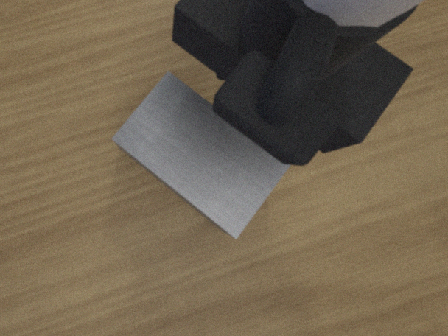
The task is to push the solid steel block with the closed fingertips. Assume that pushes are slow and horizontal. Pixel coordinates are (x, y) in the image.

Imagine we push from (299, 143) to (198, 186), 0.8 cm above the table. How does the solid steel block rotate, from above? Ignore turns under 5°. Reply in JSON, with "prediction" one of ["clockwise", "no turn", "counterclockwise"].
{"prediction": "clockwise"}
